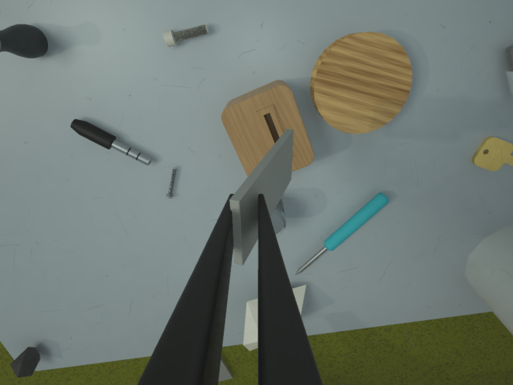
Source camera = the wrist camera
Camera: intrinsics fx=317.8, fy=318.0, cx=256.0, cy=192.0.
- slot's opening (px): (275, 135)
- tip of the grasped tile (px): (289, 155)
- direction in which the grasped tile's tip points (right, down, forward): [0.35, -0.50, 0.79]
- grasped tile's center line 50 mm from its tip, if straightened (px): (300, 196)
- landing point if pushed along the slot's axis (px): (283, 135)
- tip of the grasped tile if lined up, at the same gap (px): (278, 154)
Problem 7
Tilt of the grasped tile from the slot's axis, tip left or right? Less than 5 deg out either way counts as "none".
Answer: right
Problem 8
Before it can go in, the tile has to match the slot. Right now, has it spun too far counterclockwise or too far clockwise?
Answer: clockwise
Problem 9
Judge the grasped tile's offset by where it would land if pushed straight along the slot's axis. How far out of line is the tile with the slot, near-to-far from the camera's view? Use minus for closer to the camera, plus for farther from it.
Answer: +1 mm
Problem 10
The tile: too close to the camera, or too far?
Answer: Too far
